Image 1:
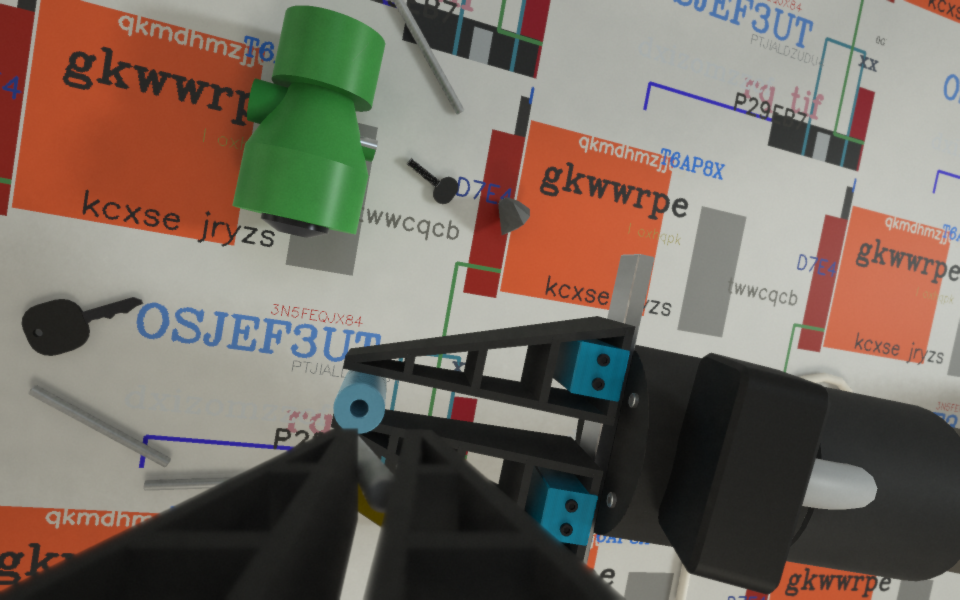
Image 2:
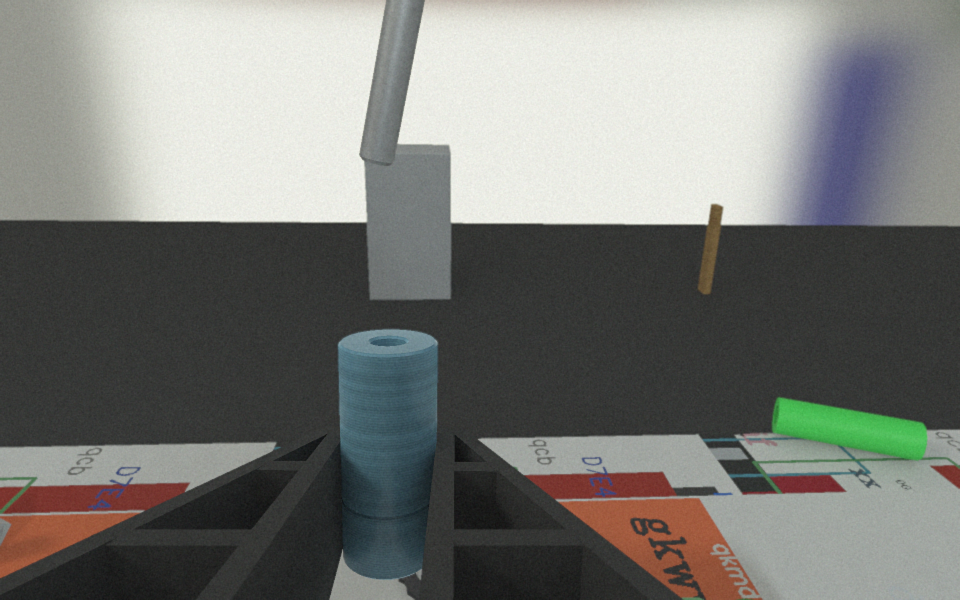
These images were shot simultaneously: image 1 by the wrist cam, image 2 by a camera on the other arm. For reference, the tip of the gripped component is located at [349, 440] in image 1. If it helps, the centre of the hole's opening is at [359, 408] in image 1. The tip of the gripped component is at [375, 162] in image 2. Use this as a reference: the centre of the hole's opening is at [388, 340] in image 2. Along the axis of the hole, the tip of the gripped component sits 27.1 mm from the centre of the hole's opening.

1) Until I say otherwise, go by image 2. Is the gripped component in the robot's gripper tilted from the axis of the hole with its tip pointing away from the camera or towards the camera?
Away

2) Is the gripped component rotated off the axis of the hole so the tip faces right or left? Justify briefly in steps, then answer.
Tip at [375, 162]
20 mm back along its center line: [402, 19]
If it were straight, that would be at [374, 18]
The difference has a component of 27.5 px right
At about 7.21 px/mm, that's 27.5 / 7.21 = 3.8 mm
Its rear end leans asin(3.8 / 20) = 11° that way, so its tip points left
Final answer: Left

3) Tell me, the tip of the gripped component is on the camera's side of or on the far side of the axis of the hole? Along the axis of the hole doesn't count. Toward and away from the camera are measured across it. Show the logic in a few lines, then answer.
Image 2: tip at [375, 162], hole at [388, 340]
Image 1: tip at [349, 440], hole at [359, 408]
Let g be the gap along the axis, d the offset away from image 2's camera, and s the offset to the right in image 2
s ≈ -1.7 mm
In image 2 it looks 26.4 mm out along the axis: 0.97 g + 0.26 d = 26.4
In image 1 it looks -0.6 mm across the axis (right is positive): -0.99 d - 0.16 s = -0.6
Solving: g = 27.0 mm, d = 0.9 mm
Final answer: Far side
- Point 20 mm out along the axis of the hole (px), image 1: [354, 426]
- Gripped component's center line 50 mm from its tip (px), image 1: [369, 470]
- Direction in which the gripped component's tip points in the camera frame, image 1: [-0.28, 0.12, 0.95]
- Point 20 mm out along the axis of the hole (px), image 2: [387, 211]
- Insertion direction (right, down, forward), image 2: [-0.02, 0.98, 0.19]
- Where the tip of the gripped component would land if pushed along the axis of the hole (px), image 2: [377, 339]
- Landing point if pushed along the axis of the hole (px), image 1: [355, 414]

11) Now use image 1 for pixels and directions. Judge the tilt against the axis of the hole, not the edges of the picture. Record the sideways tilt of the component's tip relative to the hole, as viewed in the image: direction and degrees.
Left, 8°

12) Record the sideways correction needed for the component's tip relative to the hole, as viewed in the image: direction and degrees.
Right, 8°
